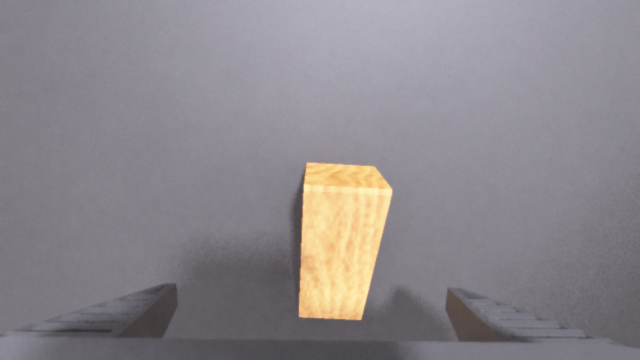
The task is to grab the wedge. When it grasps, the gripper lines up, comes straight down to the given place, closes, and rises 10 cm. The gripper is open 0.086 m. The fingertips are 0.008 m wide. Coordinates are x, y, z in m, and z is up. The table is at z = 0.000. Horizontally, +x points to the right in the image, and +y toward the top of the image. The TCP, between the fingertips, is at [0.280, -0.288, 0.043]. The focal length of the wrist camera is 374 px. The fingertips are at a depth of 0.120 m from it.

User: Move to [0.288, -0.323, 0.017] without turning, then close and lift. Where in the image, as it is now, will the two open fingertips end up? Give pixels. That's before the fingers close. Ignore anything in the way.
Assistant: [229, 338] and [439, 340]

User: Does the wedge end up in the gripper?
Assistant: No

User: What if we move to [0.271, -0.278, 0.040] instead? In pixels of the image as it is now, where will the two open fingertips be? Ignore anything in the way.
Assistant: [151, 259] and [418, 263]

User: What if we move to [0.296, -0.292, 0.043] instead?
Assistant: [231, 304] and [497, 308]

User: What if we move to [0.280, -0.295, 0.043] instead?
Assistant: [179, 314] and [444, 318]

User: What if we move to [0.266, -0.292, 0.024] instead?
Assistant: [160, 275] and [391, 279]

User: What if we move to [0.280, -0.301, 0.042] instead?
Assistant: [183, 326] and [443, 329]

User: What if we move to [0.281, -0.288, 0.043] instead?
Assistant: [182, 294] and [451, 298]
